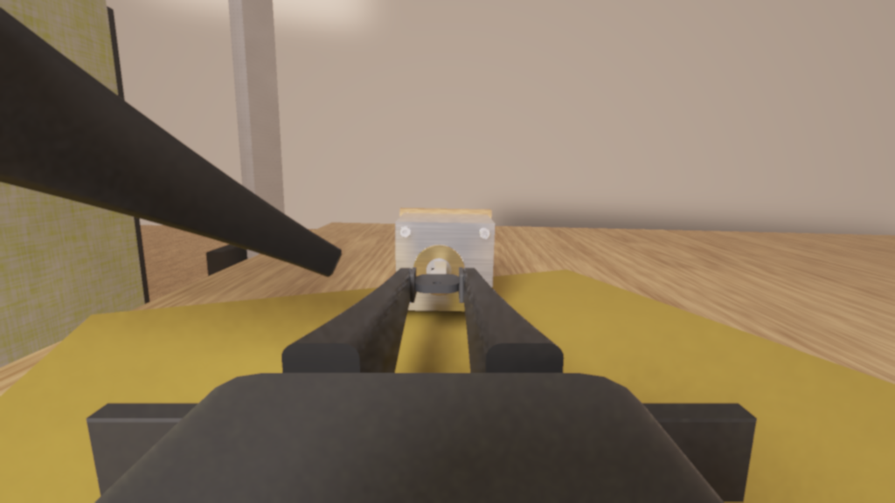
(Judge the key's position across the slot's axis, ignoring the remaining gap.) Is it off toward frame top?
Yes
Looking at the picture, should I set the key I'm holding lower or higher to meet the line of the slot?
lower
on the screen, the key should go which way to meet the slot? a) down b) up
a
